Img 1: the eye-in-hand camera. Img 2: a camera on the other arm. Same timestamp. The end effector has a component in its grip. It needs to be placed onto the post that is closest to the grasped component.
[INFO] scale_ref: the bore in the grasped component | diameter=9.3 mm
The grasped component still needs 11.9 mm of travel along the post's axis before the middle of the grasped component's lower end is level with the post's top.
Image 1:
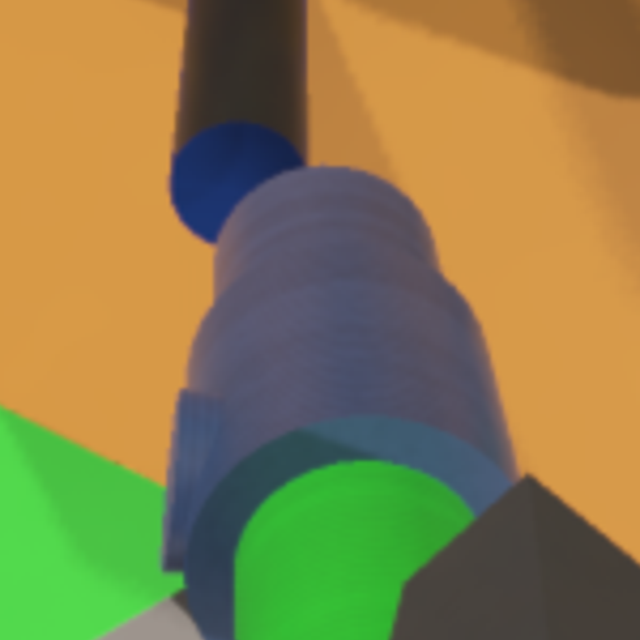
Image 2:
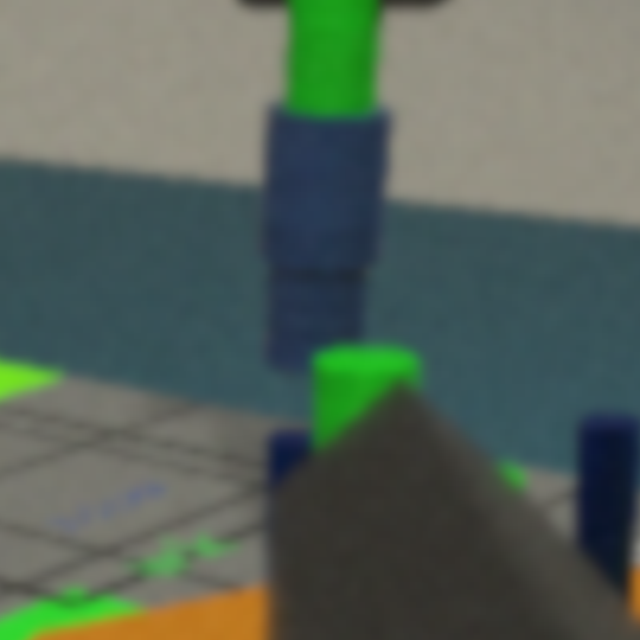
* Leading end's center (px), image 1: (325, 269)
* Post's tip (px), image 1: (239, 187)
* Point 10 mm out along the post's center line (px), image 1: (236, 257)
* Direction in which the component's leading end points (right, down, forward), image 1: [-0.06, -0.49, 0.87]
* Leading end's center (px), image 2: (312, 363)
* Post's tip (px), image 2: (298, 436)
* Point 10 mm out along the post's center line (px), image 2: (298, 367)
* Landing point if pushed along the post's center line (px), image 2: (311, 447)
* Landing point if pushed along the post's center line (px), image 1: (322, 184)
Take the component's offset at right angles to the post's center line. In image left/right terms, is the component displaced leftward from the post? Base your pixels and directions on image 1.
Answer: No
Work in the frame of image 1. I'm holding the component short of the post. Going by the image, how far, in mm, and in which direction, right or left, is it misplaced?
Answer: 5.4 mm, right
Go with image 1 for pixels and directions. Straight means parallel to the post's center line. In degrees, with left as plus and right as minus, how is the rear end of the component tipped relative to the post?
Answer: -2°
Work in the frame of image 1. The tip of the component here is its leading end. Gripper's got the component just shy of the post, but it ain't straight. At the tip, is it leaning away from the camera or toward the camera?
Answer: Away
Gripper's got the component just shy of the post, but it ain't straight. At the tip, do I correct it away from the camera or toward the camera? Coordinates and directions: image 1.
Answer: Toward
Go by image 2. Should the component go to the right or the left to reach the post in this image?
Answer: The left
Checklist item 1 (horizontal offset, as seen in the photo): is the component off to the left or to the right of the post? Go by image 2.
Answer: Right
